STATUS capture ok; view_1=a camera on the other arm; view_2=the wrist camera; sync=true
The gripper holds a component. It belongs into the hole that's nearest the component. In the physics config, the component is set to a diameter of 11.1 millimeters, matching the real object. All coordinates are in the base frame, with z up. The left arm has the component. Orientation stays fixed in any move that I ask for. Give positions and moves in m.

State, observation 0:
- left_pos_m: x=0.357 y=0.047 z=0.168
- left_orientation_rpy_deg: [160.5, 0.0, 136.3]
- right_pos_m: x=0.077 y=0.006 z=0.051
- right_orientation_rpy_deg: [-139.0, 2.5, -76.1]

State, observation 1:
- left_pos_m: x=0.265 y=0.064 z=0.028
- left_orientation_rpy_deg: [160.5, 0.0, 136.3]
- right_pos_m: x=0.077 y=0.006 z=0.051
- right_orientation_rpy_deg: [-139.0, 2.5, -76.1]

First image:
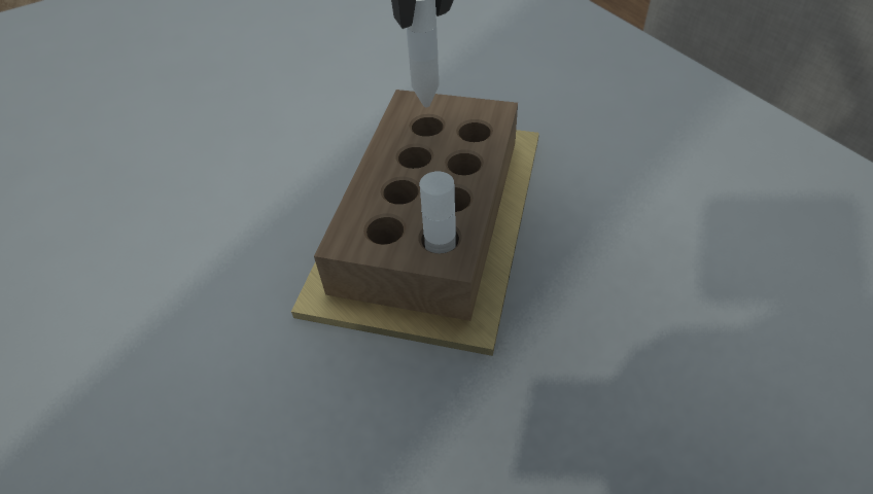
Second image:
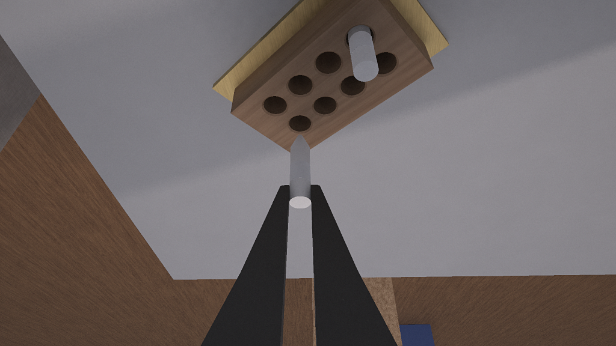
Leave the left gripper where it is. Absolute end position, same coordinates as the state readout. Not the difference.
x=0.265 y=0.064 z=0.028

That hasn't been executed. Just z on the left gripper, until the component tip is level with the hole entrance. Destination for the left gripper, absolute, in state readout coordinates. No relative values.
x=0.265 y=0.064 z=0.018

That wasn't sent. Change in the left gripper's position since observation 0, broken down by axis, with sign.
x=-0.092 y=0.017 z=-0.140

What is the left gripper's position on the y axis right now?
0.064
